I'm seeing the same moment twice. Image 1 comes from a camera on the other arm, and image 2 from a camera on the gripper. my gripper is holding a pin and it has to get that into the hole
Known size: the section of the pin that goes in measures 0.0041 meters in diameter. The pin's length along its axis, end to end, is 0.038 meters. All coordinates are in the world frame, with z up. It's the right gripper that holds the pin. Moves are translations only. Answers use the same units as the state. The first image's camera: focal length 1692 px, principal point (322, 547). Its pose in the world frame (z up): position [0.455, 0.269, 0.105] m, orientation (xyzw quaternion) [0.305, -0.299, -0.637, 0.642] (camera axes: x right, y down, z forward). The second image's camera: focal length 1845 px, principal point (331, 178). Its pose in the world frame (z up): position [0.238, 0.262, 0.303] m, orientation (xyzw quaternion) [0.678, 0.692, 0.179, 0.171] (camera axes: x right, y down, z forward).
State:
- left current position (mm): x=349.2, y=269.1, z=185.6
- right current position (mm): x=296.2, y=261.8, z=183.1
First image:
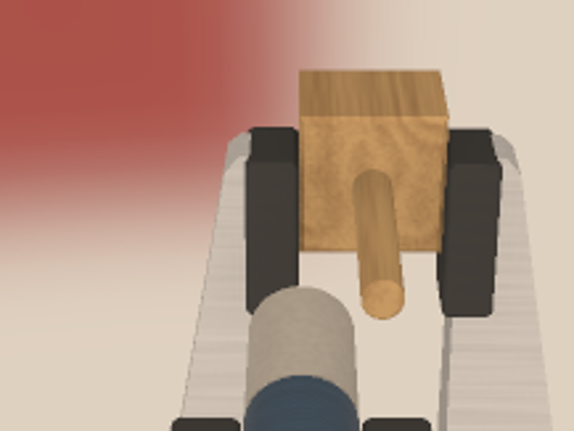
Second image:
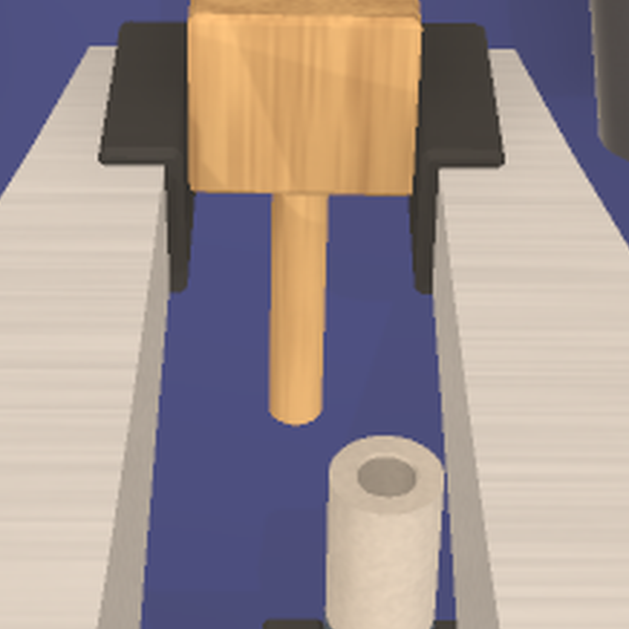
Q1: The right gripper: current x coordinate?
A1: 296.2 mm
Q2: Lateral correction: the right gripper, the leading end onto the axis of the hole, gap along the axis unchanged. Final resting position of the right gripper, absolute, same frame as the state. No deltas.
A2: x=296.2, y=269.2, z=183.0
